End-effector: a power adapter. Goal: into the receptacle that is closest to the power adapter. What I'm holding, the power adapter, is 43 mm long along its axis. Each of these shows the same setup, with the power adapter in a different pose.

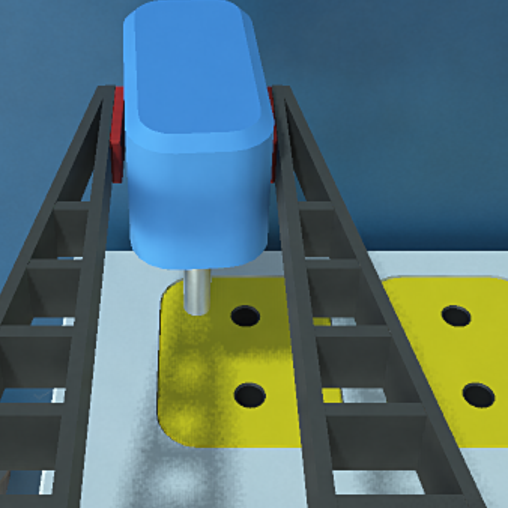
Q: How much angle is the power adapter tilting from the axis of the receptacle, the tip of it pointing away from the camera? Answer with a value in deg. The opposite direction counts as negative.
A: 0.0
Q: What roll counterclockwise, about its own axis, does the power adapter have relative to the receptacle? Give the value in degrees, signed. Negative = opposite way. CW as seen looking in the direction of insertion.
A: +3.8
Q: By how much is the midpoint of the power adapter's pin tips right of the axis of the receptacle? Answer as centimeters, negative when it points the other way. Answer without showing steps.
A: -1.00
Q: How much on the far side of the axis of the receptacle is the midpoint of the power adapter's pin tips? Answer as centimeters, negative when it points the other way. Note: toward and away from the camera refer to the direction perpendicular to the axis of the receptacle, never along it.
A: -0.05
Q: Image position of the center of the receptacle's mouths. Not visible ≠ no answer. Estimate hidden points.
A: (247, 353)

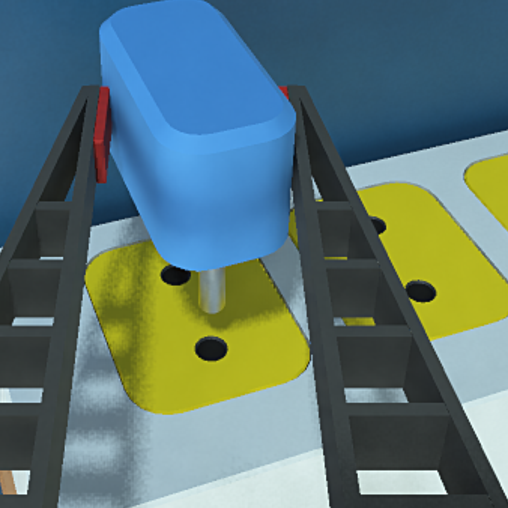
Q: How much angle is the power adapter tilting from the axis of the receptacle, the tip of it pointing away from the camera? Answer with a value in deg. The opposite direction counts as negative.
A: 0.0
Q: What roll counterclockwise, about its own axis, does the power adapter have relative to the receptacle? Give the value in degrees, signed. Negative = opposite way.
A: 0.0
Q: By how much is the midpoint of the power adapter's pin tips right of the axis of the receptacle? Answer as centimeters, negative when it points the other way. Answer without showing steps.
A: 0.00
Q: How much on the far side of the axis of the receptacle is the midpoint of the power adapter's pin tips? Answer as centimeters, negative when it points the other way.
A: 0.00
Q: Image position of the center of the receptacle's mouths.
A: (192, 310)

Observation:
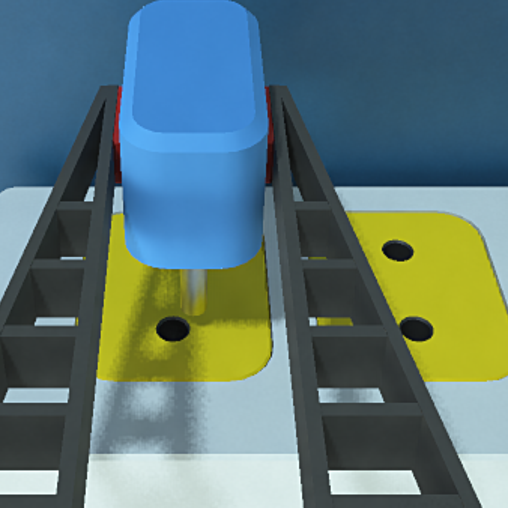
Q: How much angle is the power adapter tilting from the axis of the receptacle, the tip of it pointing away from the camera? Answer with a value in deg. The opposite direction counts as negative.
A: 0.0
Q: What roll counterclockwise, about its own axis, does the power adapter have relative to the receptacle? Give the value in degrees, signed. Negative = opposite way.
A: 0.0
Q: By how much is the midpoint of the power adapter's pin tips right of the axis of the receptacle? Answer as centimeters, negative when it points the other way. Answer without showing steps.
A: +0.35
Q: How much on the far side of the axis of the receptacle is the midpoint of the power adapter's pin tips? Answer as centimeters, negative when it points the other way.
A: +0.04
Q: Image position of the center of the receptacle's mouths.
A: (173, 288)
